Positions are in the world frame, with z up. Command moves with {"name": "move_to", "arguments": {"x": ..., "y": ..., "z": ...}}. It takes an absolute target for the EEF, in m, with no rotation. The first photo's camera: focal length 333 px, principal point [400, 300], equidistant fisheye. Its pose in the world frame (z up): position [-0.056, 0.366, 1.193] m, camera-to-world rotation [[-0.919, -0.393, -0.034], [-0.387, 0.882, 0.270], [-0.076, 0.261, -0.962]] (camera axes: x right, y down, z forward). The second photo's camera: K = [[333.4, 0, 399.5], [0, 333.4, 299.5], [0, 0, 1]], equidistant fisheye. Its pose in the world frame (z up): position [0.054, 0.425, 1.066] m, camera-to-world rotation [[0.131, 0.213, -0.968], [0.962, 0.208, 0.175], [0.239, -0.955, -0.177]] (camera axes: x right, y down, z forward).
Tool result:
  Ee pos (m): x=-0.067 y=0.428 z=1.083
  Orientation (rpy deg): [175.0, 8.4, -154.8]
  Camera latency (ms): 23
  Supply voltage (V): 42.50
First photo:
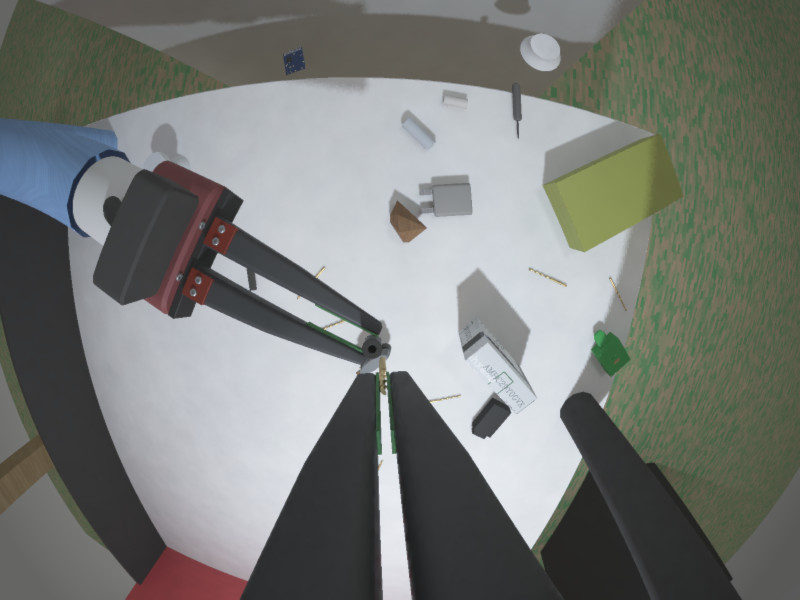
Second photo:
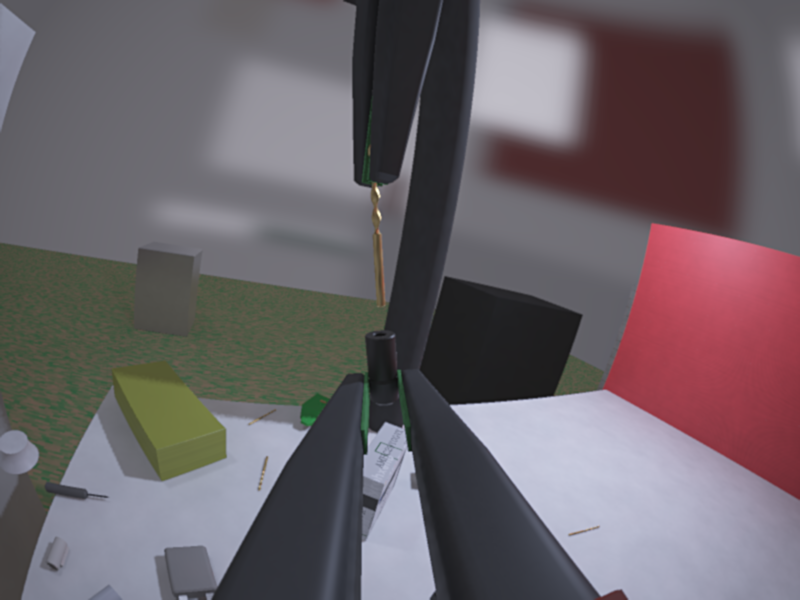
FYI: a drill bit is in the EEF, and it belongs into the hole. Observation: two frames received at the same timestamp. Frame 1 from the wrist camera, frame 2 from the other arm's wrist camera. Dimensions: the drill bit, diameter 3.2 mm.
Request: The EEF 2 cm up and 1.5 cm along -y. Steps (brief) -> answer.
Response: Now at x=-0.067 y=0.428 z=1.083
Move by x=0.000 y=-0.015 z=0.020
x: -0.067 + 0.000 = -0.067
y: 0.428 - 0.015 = 0.413
z: 1.083 + 0.020 = 1.103
Final answer: {"name": "move_to", "arguments": {"x": -0.067, "y": 0.413, "z": 1.103}}
